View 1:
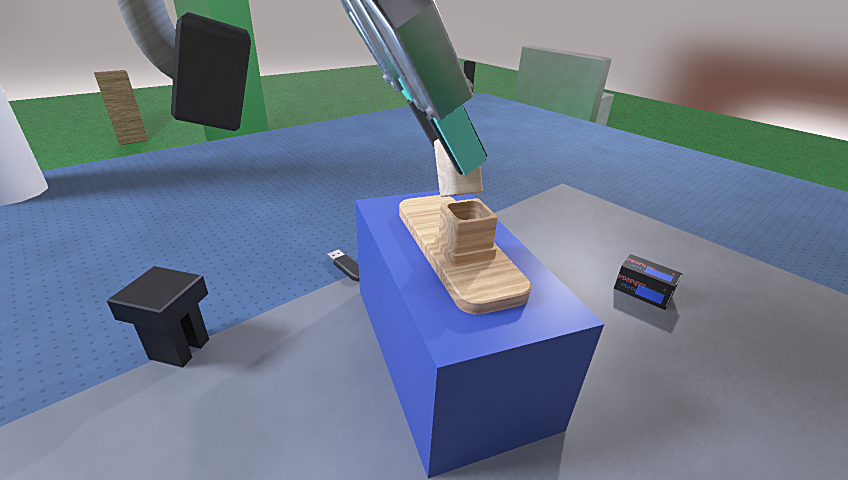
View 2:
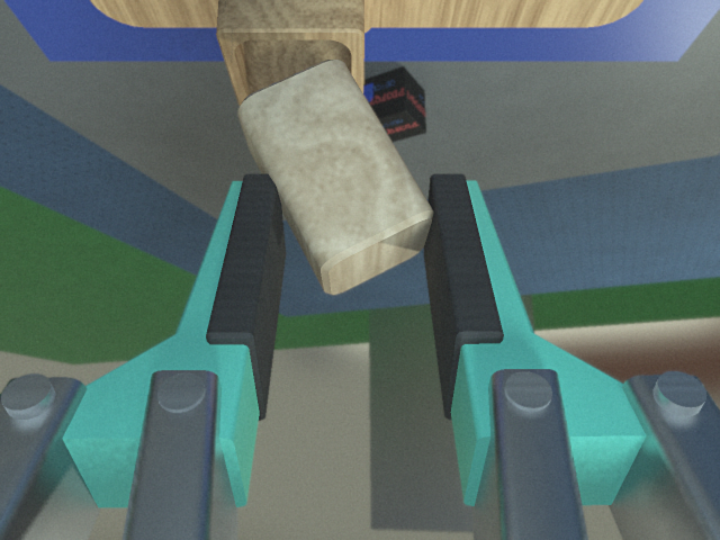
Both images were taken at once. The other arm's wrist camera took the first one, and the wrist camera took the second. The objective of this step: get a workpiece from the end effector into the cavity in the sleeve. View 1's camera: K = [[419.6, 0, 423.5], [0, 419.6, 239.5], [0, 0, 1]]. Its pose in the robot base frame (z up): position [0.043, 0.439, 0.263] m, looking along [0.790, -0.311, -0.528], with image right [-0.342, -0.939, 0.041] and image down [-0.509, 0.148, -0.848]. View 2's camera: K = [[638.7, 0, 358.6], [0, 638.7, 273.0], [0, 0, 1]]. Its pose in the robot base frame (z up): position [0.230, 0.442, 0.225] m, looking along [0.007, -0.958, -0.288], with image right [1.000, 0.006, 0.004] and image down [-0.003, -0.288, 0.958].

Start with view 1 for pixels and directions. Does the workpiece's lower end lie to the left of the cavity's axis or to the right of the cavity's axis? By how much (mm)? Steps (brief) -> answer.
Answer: Tip at (461, 194), cavity at (468, 209)
Gap along the axis ≈ 9.3 mm
Pushed straight in, it lands at (459, 210)
Its miss has a component of 8.8 px to the left
Scale that way ≈ 1.89 px/mm
Offset = 8.8 / 1.89 = 4.7 mm
Answer: 4.7 mm left

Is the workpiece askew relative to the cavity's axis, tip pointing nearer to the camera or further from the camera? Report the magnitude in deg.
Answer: 25° nearer

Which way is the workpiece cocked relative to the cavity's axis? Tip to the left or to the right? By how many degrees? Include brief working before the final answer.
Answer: Tip at (461, 194)
10 mm back along its center line: (459, 175)
If it were straight, that would be at (463, 177)
The difference has a component of 4.2 px to the left
At about 1.97 px/mm, that's 4.2 / 1.97 = 2.1 mm
Its rear end leans asin(2.1 / 10) = 12° that way, so its tip points to the right
Answer: 12° right

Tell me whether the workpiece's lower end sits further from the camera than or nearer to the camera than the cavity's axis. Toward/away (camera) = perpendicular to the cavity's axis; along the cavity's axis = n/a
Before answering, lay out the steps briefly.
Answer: View 1: tip at (461, 194), cavity at (468, 209)
View 2: tip at (293, 106), cavity at (296, 75)
Let g be the gap along the axis, d the offset away from view 1's camera, and s the offset to the right in view 1
s ≈ -4.6 mm
In view 1 it looks 7.3 mm out along the axis: 0.89 g + 0.46 d + 0.01 s = 7.3
In view 2 it looks -0.3 mm across the axis (right is positive): 0.93 d - 0.37 s = -0.3
Solving: g = 9.4 mm, d = -2.2 mm
Answer: Nearer
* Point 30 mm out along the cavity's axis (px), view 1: (474, 156)
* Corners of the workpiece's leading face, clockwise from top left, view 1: (440, 197), (469, 193), (483, 192), (452, 196)
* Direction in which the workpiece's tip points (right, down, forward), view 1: [0.12, 0.99, 0.10]
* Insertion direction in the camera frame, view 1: [-0.04, 0.85, 0.53]
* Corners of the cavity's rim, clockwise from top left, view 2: (230, 39), (351, 39), (351, 105), (249, 105)
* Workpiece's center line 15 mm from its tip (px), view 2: (335, 181)
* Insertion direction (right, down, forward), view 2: [0.00, -0.96, 0.29]
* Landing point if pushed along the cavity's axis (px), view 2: (294, 57)

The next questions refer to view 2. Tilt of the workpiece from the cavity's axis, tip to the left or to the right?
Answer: Left
